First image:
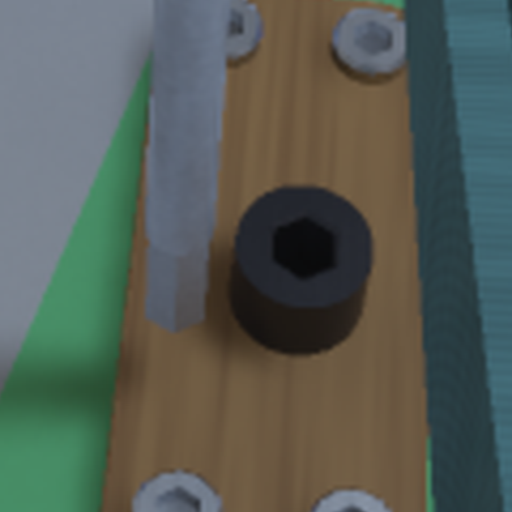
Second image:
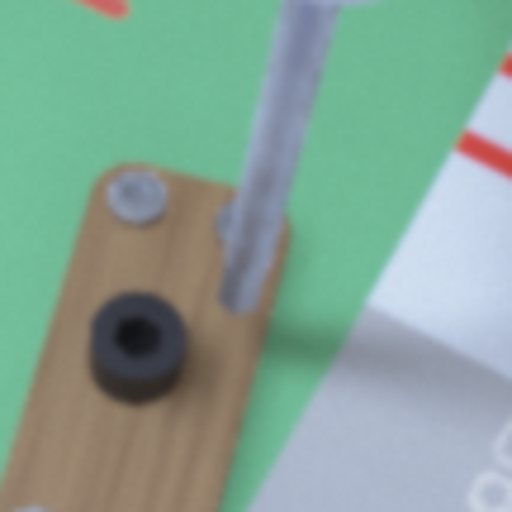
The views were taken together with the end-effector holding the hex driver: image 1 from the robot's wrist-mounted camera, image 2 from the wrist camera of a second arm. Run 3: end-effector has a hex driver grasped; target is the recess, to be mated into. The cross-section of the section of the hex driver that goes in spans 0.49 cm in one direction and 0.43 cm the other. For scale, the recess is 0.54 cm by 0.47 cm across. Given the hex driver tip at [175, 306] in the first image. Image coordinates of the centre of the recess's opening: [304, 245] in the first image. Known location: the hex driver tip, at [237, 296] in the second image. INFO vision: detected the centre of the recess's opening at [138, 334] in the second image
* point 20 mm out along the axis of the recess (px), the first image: [331, 89]
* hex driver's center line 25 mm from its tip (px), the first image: [187, 93]
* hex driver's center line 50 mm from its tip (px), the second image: [297, 61]
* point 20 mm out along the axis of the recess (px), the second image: [147, 244]
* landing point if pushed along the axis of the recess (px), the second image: [237, 300]
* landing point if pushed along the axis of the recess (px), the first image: [174, 314]
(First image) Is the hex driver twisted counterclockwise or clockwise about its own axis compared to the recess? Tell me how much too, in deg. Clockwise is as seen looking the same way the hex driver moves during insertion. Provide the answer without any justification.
counterclockwise, 2 deg
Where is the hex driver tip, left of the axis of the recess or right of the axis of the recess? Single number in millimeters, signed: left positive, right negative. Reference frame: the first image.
8.9
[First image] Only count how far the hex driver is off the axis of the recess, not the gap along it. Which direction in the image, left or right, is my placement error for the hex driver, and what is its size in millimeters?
Left, 8.9 mm
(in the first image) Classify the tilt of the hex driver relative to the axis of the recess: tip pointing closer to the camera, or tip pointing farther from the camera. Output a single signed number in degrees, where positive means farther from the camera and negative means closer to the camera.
-2
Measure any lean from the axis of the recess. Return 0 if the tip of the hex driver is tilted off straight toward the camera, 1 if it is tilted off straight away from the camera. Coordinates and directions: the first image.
0
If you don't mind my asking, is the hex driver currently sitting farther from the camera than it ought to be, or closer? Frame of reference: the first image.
closer
